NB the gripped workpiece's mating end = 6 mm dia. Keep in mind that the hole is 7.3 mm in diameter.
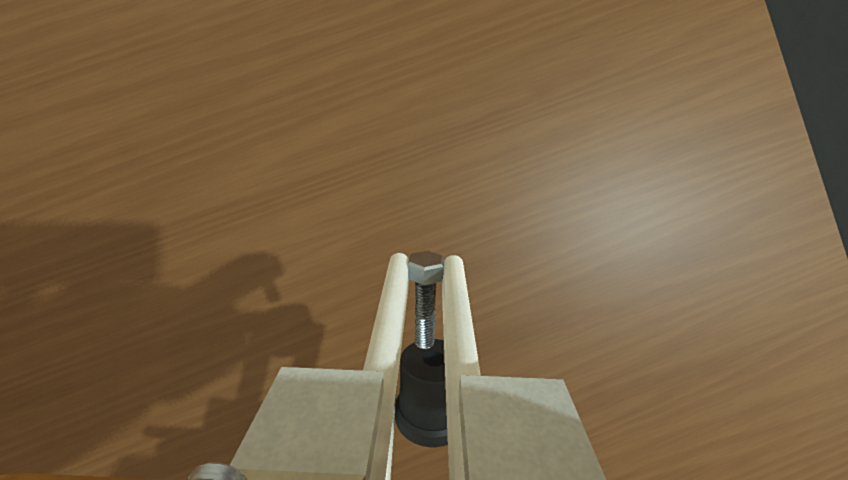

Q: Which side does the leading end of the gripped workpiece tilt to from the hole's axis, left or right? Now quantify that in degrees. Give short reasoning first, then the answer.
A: Leading end at (424, 342)
20 mm back along its center line: (425, 286)
If it were straight, that would be at (426, 282)
The difference has a component of 0.9 px left
At about 3.57 px/mm, that's 0.9 / 3.57 = 0.3 mm
Its back end leans asin(0.3 / 20) = 1° that way, so its leading end points right
Final answer: right, 1°
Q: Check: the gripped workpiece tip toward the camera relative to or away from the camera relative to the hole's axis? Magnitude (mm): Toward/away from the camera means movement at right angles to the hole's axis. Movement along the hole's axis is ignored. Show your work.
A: Leading end at (424, 342), hole at (434, 358)
Gap along the axis ≈ 6.8 mm
Pushed straight in, it lands at (423, 361)
Its miss has a component of 3.1 px toward the camera
Scale that way ≈ 2.13 px/mm
Offset = 3.1 / 2.13 = 1.5 mm
Final answer: toward, 1.5 mm
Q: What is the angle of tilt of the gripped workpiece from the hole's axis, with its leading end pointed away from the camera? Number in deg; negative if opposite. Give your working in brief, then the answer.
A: If it were straight, the gripped workpiece would be seen about 54° from end-on
It's seen about 48° from end-on
Its back end leans 54 - 48 = 6° toward the camera, so its leading end points away from the camera
Final answer: +6
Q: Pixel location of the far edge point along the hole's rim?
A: (434, 351)
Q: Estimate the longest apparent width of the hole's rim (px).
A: 23 px
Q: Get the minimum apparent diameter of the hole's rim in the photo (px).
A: 15 px
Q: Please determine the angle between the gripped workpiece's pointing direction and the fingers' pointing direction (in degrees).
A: 89°
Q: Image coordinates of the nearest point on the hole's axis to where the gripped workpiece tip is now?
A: (435, 340)
